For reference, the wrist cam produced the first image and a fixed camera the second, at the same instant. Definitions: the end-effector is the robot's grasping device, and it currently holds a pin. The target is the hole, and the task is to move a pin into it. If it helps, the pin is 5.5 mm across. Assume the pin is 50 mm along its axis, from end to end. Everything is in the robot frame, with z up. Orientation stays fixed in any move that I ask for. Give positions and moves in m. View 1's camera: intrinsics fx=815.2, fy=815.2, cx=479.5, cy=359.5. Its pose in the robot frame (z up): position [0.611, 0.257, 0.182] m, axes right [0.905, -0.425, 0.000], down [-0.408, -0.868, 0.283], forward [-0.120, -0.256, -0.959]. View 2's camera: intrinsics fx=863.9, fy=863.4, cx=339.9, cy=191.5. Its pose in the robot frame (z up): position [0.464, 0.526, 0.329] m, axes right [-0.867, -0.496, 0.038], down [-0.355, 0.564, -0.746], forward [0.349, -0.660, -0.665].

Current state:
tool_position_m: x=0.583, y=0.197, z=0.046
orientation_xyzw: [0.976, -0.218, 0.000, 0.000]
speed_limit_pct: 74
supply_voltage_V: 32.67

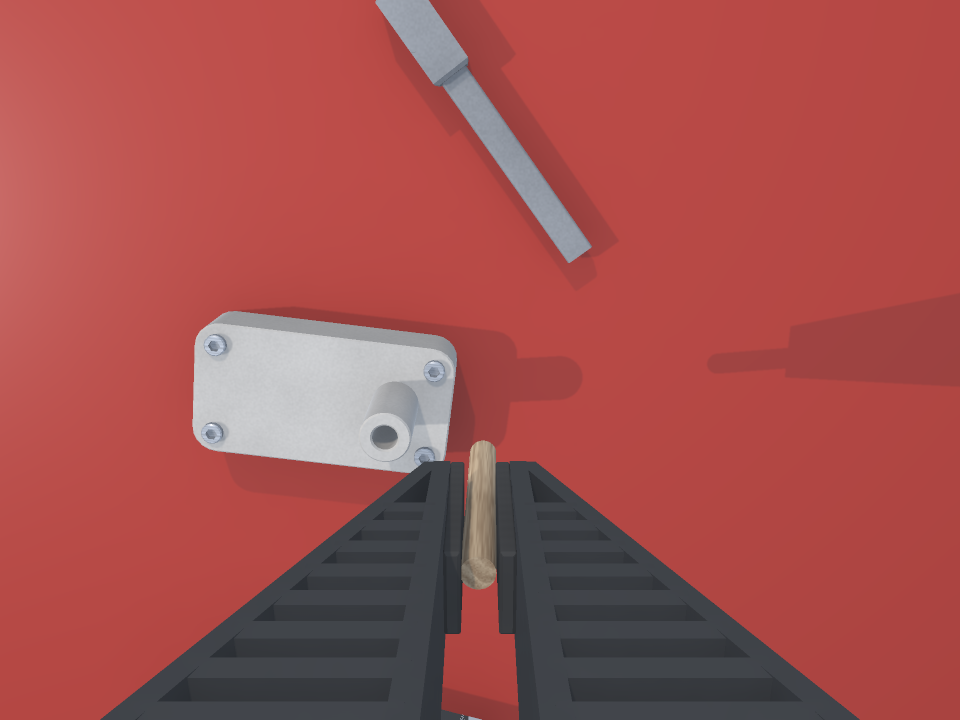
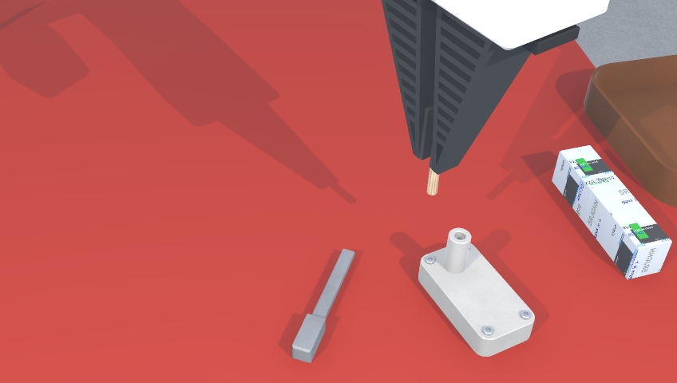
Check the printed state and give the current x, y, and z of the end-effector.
x=0.583, y=0.197, z=0.046
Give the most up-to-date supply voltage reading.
32.67 V
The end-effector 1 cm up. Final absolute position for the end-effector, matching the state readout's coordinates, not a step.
x=0.583, y=0.197, z=0.056
